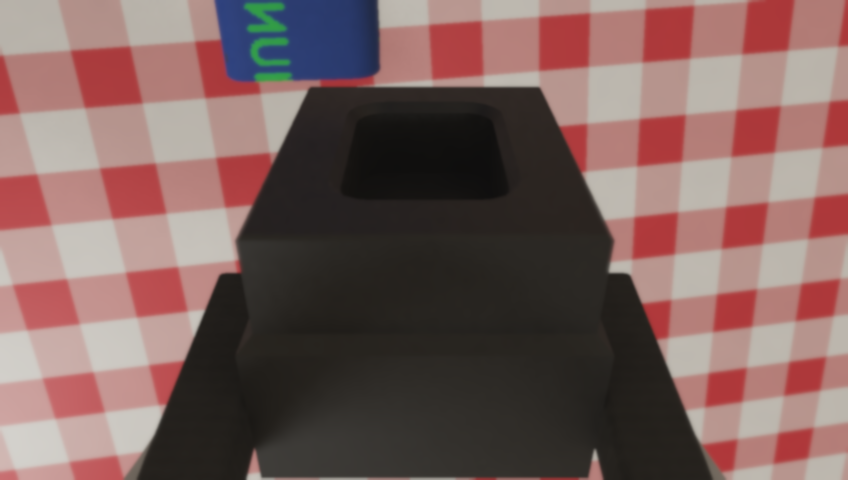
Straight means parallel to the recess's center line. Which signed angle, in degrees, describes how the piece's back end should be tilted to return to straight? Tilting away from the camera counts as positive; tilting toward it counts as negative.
-2°
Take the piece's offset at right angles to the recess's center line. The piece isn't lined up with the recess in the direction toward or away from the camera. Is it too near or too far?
Too far
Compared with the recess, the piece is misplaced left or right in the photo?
Left
